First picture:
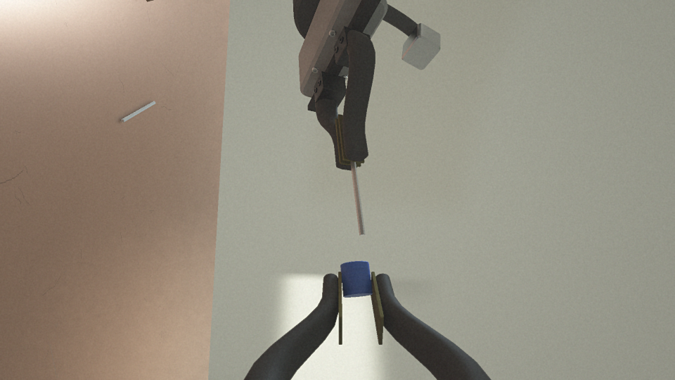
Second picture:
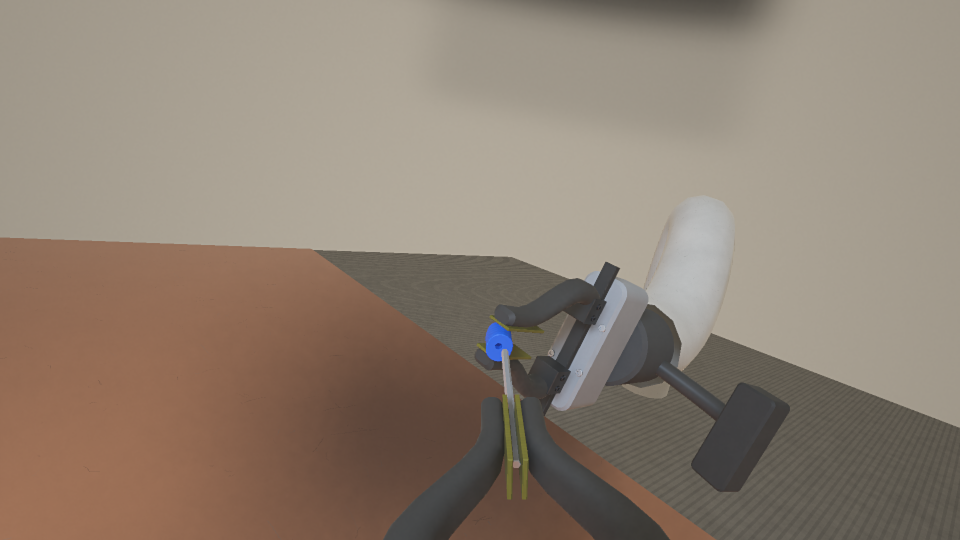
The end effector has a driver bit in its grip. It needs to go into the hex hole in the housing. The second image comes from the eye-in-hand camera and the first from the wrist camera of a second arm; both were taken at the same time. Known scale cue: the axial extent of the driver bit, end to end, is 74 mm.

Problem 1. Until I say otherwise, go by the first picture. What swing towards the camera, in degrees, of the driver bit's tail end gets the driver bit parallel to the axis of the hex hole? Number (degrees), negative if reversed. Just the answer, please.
0.1

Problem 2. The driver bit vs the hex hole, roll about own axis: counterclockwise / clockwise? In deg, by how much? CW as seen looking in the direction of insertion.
Can't tell exactly from this view: probably between 7.0 deg clockwise and 31.0 deg counterclockwise. A closer look or another angle would help.

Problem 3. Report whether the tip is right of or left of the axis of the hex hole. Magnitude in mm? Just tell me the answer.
5.4 mm right

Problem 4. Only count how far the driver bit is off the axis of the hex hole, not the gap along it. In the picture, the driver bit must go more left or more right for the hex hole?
More left
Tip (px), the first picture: [362, 235]
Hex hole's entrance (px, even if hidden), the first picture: [355, 264]
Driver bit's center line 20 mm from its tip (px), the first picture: [358, 202]
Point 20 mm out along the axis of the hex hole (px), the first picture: [351, 228]
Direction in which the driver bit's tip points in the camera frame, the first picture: [0.09, 0.90, -0.43]
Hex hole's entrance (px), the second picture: [498, 346]
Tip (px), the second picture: [504, 351]
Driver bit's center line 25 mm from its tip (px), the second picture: [507, 379]
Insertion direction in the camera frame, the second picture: [0.01, -0.29, 0.96]
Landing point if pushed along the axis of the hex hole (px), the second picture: [503, 337]
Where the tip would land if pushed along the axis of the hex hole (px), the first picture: [365, 263]

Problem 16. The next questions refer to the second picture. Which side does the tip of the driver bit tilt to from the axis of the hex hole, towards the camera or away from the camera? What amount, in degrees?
0.0 deg

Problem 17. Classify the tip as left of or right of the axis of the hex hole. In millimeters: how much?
2.7 mm right

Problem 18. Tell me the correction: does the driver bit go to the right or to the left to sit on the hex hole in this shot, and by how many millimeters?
To the left, 2.7 millimeters
